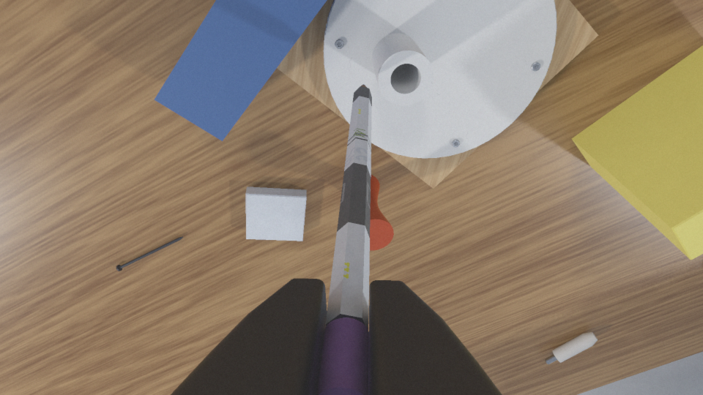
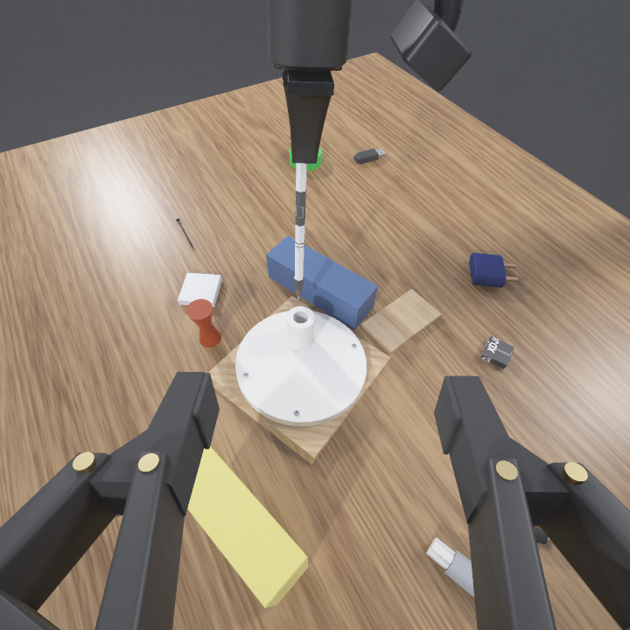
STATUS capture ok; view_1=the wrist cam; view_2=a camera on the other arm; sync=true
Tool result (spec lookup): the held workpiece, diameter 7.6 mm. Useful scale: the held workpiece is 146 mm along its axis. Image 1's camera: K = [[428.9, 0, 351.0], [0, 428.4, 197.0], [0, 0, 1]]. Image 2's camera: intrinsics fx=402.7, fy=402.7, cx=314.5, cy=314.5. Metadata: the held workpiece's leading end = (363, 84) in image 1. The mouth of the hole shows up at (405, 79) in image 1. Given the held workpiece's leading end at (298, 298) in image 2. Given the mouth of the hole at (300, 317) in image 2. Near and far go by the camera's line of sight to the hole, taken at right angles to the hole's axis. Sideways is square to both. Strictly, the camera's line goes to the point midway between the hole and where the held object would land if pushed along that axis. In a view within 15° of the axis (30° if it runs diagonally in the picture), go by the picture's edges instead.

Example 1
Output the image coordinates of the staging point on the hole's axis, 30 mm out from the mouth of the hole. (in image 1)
(417, 103)

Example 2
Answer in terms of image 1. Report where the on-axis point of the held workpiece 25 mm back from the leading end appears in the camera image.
(362, 105)

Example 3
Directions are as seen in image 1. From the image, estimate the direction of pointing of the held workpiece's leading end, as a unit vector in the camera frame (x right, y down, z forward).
[0.05, -0.54, 0.84]

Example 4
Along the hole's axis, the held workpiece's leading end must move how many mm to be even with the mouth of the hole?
2.7 mm

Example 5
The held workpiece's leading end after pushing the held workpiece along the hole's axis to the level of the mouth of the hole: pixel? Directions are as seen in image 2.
(298, 300)

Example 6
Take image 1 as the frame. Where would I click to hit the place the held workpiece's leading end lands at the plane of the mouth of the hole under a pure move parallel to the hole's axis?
(363, 82)
